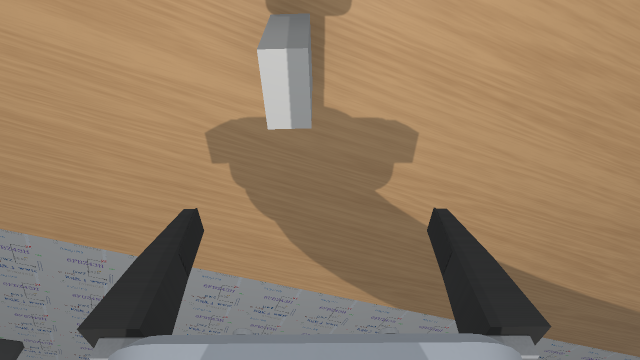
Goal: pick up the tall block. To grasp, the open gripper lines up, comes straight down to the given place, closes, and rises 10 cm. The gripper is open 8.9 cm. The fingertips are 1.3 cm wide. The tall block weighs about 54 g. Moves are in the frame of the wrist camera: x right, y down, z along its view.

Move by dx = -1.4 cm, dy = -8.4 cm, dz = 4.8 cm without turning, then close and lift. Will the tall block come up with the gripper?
Yes

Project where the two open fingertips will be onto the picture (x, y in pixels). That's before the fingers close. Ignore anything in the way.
(206, 50) and (374, 51)

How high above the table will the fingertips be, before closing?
3.5 cm

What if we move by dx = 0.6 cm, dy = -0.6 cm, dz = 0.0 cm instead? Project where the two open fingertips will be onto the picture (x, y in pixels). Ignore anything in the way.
(215, 204) and (444, 204)

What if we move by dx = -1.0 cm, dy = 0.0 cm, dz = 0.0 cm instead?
(174, 219) and (403, 219)
